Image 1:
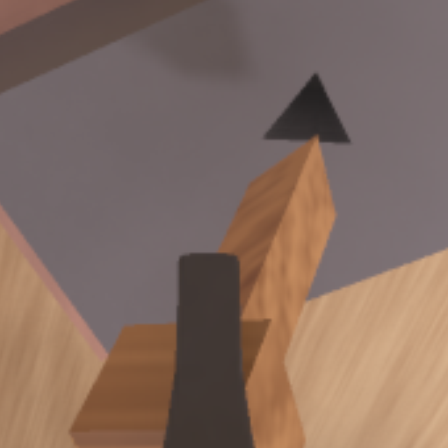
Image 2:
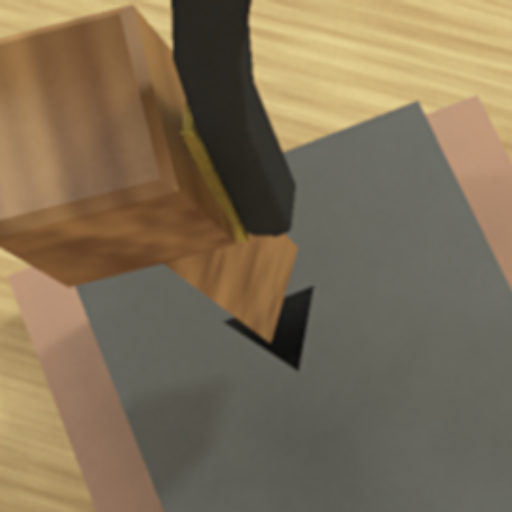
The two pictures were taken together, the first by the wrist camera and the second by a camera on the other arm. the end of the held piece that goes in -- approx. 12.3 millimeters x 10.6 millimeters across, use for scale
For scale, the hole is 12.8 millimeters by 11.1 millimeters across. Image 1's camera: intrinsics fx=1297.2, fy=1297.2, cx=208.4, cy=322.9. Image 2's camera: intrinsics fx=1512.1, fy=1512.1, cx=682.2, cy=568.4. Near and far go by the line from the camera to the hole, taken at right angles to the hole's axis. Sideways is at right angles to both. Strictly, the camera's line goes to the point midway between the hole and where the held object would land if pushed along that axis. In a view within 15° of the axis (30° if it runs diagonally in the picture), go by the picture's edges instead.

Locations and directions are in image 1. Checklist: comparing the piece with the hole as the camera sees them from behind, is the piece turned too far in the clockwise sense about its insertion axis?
Yes

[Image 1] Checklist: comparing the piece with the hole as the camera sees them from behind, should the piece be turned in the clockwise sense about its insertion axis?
No

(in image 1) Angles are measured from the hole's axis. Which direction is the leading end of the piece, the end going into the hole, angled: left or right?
right

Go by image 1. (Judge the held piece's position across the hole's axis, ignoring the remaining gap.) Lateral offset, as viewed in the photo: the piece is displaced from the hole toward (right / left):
Left

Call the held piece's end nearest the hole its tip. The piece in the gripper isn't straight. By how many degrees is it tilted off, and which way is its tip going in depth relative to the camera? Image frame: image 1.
3°, tip away from the camera
